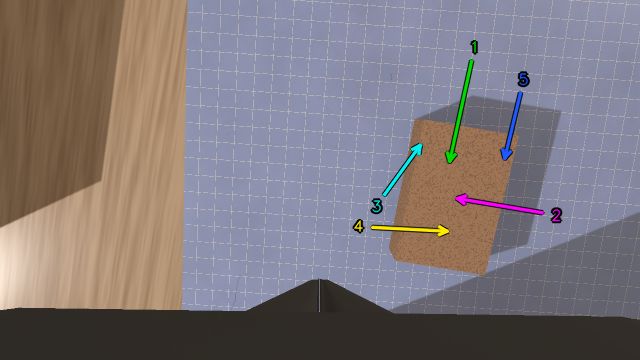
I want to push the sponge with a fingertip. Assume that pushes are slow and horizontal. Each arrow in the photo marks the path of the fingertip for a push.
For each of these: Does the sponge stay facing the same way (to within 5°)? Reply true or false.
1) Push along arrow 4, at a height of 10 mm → false
